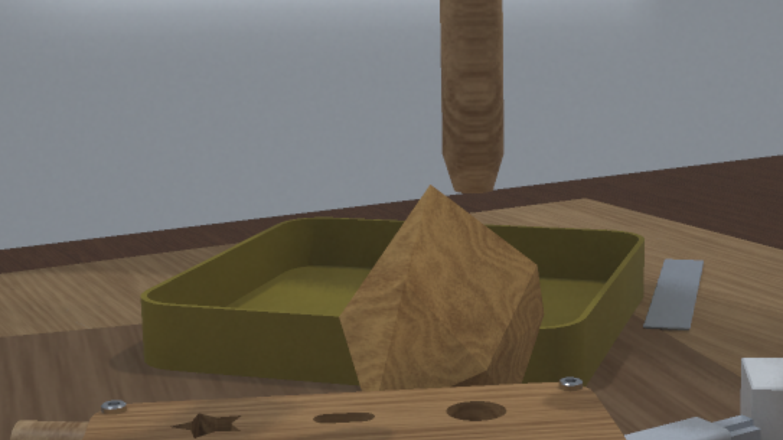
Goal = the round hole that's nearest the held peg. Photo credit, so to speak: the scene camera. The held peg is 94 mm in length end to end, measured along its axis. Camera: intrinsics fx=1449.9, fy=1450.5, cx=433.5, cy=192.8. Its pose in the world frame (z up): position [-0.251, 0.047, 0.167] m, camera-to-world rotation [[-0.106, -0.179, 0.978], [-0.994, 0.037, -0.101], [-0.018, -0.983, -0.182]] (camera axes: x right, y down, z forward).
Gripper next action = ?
It's lined up and straight, so guide it straight in.

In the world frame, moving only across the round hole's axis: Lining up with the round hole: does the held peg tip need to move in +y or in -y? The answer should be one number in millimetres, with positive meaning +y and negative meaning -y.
0.0

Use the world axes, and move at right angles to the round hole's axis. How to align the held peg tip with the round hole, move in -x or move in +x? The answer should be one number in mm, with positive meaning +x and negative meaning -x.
0.1

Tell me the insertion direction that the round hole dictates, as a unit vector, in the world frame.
[0.00, 0.00, -1.00]

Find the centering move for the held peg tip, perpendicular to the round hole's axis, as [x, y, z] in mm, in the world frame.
[0.1, 0.0, 0.0]

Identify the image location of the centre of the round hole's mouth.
(476, 410)

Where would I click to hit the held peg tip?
(473, 189)

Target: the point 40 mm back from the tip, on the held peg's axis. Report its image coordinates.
(471, 32)

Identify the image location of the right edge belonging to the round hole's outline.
(506, 410)

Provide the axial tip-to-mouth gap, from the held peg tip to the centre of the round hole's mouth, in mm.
58.8 mm

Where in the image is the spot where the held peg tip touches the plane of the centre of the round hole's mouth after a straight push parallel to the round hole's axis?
(476, 410)

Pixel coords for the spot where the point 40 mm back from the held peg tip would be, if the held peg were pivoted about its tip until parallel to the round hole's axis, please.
(471, 32)

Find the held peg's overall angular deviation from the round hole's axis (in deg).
0 degrees
